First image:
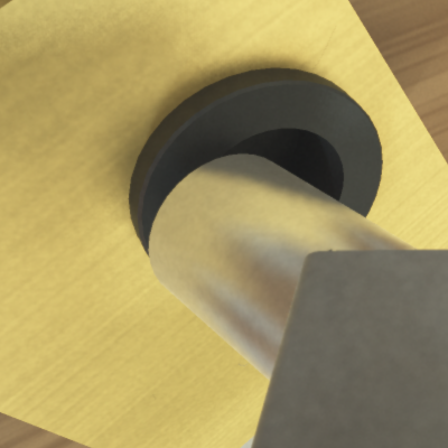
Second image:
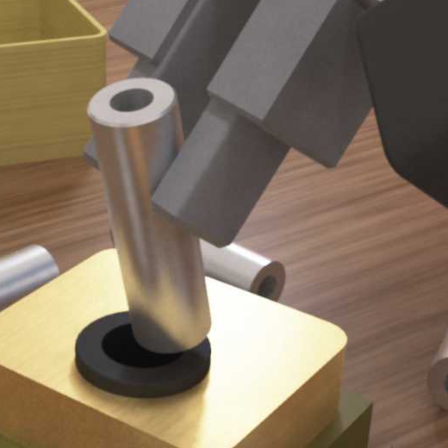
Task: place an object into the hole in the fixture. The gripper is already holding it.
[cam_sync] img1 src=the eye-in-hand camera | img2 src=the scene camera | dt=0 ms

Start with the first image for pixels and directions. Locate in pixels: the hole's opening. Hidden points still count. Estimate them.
(274, 196)
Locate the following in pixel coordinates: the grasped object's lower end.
(227, 227)
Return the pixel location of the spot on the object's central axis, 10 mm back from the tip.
(273, 261)
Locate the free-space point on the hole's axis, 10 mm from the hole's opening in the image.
(304, 236)
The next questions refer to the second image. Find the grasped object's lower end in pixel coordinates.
(172, 325)
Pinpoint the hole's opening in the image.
(143, 344)
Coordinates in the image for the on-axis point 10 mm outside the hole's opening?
(144, 310)
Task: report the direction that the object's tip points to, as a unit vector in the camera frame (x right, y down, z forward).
[0.16, 0.80, 0.58]
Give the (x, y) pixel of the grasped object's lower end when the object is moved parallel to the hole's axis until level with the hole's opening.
(172, 339)
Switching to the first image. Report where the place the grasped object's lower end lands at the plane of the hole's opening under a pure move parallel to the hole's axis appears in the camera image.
(216, 211)
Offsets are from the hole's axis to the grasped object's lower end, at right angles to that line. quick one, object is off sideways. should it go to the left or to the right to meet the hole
to the right
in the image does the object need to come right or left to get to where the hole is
right
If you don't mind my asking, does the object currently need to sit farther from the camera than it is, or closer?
farther
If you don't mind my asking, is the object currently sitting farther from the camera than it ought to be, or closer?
closer
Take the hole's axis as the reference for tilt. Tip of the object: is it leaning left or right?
Left.
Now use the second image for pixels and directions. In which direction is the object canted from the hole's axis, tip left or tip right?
right
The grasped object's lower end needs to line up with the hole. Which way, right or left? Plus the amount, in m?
left, 0.007 m
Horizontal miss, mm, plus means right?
7 mm
